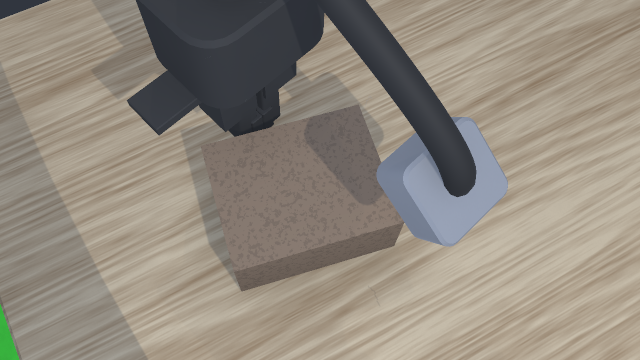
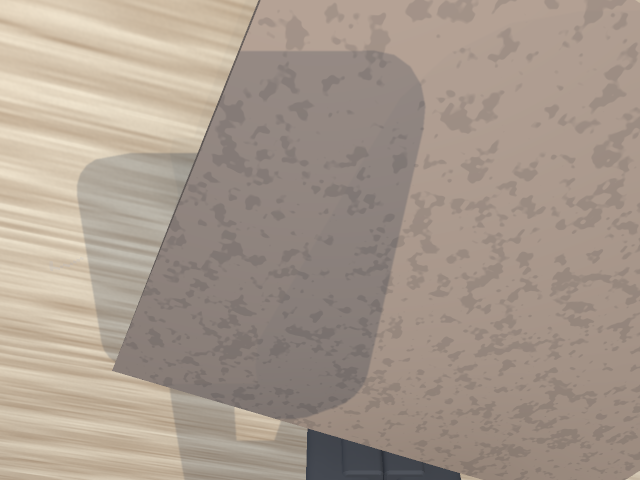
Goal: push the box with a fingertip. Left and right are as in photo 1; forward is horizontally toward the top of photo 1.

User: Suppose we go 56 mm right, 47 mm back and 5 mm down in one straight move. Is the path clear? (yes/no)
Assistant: no
